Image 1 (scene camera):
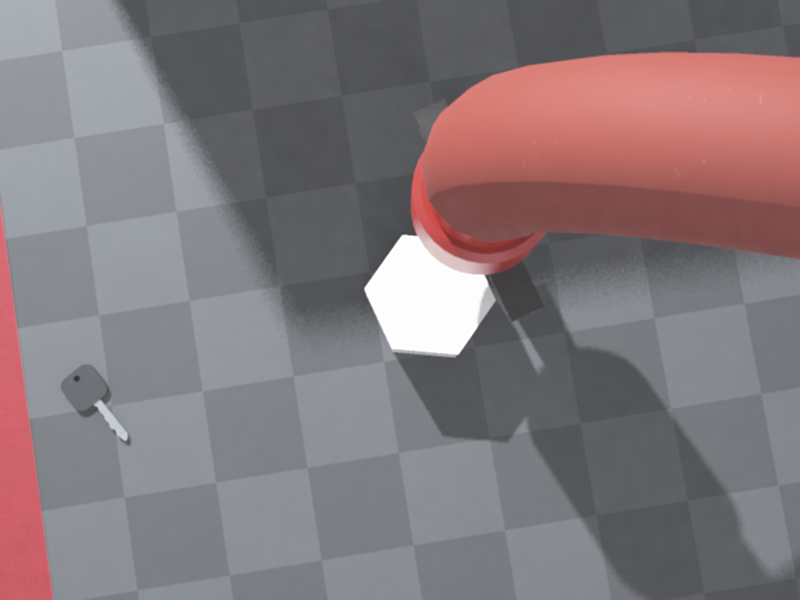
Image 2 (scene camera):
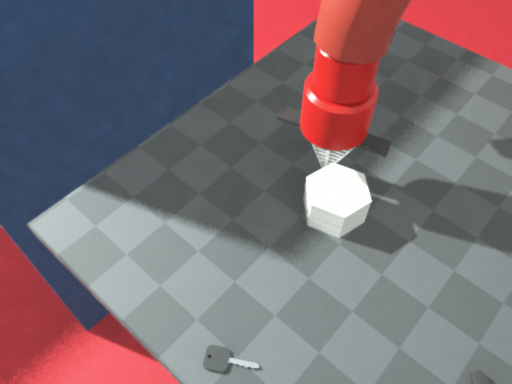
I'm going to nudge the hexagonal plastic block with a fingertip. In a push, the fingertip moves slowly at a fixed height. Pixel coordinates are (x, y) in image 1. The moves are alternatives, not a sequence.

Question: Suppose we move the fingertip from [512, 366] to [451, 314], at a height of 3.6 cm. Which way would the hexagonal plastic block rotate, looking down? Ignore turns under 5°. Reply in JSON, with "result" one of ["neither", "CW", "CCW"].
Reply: {"result": "neither"}

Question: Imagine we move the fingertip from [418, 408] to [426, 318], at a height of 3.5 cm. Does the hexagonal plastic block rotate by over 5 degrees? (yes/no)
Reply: no

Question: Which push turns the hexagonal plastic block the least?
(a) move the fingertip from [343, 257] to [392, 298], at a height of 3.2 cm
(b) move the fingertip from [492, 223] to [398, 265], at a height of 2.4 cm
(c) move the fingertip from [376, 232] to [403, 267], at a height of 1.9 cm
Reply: (c)

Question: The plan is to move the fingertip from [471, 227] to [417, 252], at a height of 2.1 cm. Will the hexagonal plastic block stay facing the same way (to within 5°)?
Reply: No.
